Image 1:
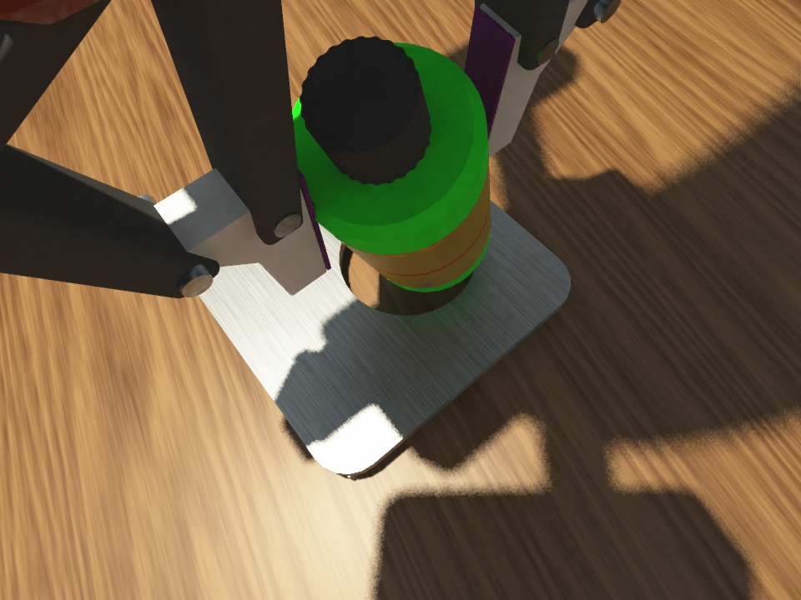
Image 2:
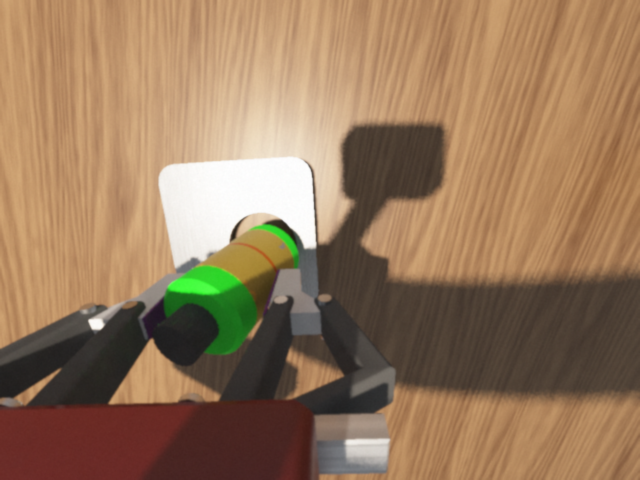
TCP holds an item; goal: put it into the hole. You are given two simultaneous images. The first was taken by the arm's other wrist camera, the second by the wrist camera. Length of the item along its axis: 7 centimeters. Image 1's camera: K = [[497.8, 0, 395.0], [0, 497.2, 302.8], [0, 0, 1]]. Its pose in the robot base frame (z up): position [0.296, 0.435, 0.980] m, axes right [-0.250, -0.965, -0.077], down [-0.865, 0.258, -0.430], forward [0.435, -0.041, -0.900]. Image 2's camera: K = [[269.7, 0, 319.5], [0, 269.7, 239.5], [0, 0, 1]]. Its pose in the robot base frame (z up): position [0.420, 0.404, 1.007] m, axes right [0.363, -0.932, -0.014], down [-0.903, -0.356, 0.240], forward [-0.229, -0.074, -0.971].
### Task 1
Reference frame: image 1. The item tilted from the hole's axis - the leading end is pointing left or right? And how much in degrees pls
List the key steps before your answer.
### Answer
Leading end at (427, 231)
50 mm back along its center line: (389, 156)
If it were straight, that would be at (422, 80)
The difference has a component of 37.9 px left
At about 5.54 px/mm, that's 37.9 / 5.54 = 6.8 mm
Its back end leans asin(6.8 / 50) = 8° that way, so its leading end points right
Answer: Right, 8°
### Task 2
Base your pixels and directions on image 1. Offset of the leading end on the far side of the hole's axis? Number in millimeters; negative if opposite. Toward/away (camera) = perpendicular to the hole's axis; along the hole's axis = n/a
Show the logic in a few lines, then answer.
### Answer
Image 1: leading end at (427, 231), hole at (407, 252)
Image 2: leading end at (271, 252), hole at (262, 245)
Let g be the gap along the axis, d the offset away from image 1's camera, and s the offset to the right in image 1
s ≈ 6.1 mm
In image 1 it looks 5.2 mm out along the axis: 0.52 g + 0.85 d - 0.03 s = 5.2
In image 2 it looks 0.0 mm out along the axis: 0.34 g - 0.93 d - 0.12 s = 0.0
Solving: g = 7.3 mm, d = 1.9 mm
Answer: 1.9
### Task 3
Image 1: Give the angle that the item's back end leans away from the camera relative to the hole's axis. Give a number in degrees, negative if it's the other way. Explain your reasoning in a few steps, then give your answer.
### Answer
If it were straight, the item would be seen about 34° from end-on
It's seen about 17° from end-on
Its back end leans 34 - 17 = 17° towards the camera, so its leading end points away from the camera
Answer: -17
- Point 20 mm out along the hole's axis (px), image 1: (402, 211)
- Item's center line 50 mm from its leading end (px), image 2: (213, 308)
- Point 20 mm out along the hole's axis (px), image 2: (254, 256)
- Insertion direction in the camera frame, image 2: [0.01, -0.24, 0.97]
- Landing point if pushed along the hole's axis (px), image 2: (273, 248)
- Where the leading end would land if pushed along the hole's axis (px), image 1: (427, 245)
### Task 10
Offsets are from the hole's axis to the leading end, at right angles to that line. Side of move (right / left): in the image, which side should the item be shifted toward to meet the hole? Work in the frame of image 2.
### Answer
Left
